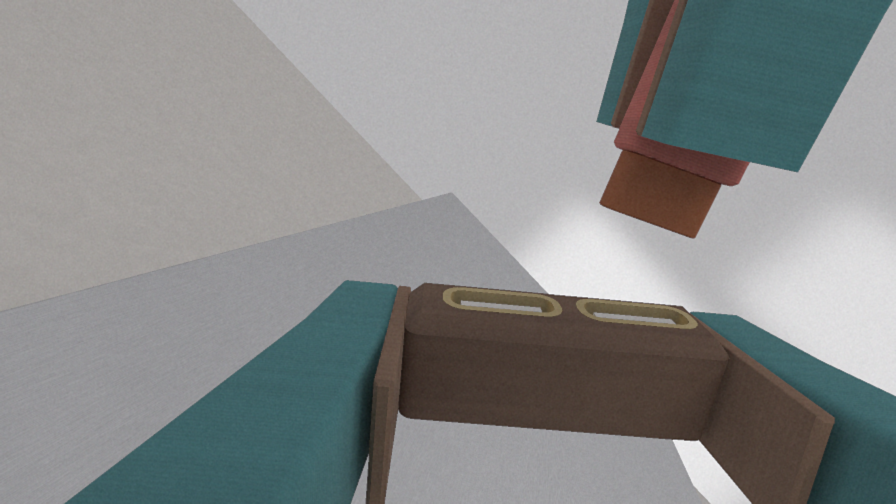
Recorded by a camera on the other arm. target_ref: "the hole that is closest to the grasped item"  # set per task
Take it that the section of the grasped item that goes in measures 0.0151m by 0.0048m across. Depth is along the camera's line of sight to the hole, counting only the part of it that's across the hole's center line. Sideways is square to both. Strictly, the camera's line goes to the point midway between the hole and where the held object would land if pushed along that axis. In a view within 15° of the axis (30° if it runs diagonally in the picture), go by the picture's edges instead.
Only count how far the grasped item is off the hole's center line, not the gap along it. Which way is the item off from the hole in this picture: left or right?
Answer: left

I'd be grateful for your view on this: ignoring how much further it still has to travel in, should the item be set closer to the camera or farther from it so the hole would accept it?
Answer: closer

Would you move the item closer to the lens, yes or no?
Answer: Yes

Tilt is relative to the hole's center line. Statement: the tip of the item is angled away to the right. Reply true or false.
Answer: false

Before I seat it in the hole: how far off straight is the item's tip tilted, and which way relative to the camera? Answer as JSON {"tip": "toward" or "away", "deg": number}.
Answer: {"tip": "toward", "deg": 10.2}
